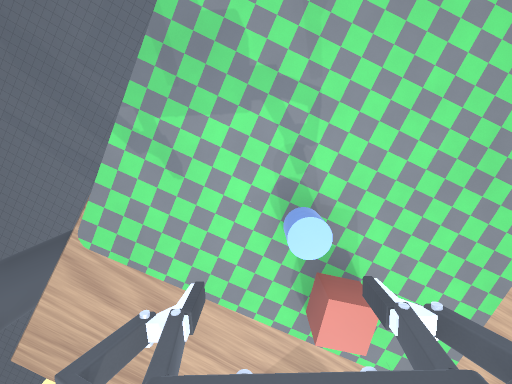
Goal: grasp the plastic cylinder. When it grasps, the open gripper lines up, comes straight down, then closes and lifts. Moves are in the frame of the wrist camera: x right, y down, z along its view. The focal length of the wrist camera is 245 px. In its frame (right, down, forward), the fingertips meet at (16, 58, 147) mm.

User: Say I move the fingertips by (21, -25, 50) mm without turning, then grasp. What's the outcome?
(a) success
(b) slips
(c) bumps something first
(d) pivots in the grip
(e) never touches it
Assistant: a

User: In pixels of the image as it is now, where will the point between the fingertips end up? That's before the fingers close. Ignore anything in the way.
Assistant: (302, 232)

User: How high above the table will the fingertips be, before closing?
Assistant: 25 mm
